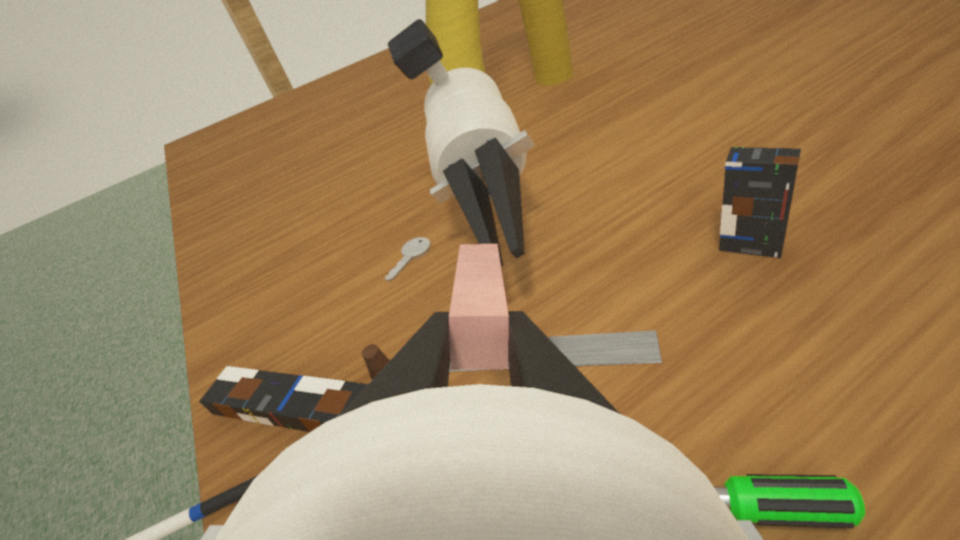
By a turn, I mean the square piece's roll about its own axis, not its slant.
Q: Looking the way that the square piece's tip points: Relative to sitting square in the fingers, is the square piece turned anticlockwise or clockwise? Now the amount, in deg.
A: 0 degrees
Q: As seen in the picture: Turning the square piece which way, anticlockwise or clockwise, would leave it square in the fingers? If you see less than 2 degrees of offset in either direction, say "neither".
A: neither
